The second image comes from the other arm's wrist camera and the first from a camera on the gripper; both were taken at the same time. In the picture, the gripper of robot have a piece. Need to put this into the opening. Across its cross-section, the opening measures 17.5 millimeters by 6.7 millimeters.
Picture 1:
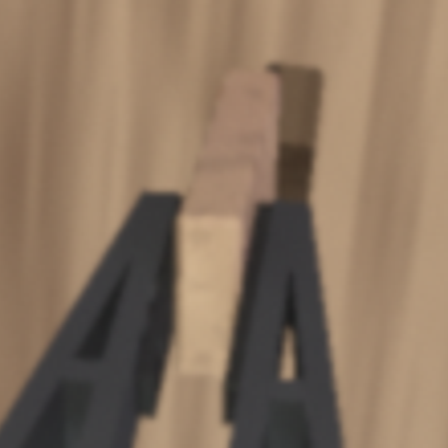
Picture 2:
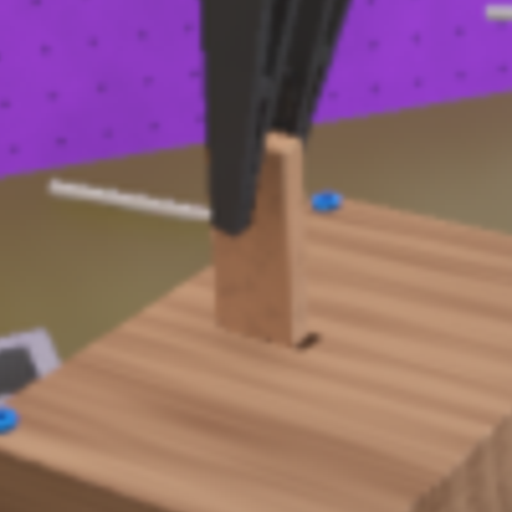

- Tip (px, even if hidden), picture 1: (250, 139)
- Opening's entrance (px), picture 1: (286, 138)
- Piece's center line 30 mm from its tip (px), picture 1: (217, 259)
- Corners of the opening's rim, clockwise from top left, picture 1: (265, 61), (325, 68), (307, 214), (249, 206)
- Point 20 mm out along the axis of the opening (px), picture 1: (267, 205)
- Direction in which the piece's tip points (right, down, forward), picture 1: [0.17, -0.44, 0.88]
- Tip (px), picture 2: (262, 332)
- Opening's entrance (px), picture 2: (276, 333)
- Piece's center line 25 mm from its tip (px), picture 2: (256, 208)
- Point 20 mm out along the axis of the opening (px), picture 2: (266, 236)
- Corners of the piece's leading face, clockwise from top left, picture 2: (220, 327), (234, 316), (304, 337), (291, 348)
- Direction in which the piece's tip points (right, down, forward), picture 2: [0.00, 0.82, 0.57]
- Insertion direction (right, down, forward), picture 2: [0.05, 0.83, 0.55]
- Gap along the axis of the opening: 2 mm
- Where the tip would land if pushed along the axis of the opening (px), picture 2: (263, 342)
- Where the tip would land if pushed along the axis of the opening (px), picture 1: (252, 132)
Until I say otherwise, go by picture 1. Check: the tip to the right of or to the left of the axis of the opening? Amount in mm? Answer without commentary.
Left, 4 mm
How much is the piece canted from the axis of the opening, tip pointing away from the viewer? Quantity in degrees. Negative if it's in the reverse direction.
-3
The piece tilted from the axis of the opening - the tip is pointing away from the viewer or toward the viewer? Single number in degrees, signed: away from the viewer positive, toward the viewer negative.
-3
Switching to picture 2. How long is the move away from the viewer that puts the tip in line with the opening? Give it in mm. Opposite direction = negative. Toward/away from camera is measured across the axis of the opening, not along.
+3
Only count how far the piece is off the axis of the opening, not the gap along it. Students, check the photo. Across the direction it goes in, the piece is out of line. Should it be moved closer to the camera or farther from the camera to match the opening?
Farther
